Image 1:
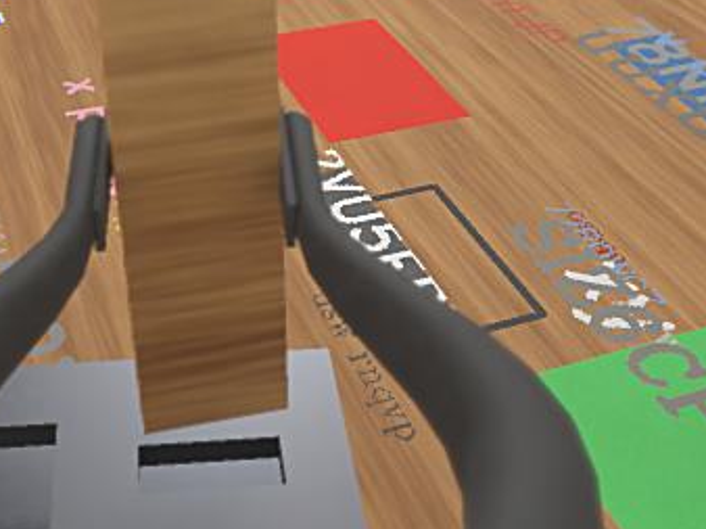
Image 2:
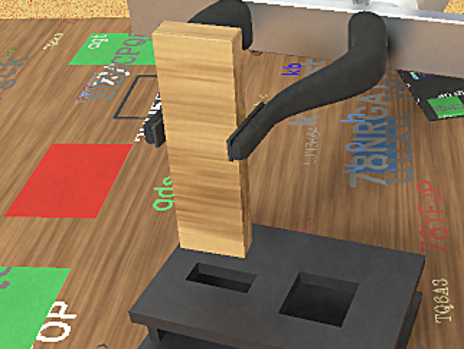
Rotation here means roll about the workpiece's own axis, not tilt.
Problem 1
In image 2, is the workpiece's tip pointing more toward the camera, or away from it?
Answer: Away
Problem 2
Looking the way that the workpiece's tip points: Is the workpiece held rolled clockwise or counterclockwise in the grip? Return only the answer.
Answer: Counterclockwise
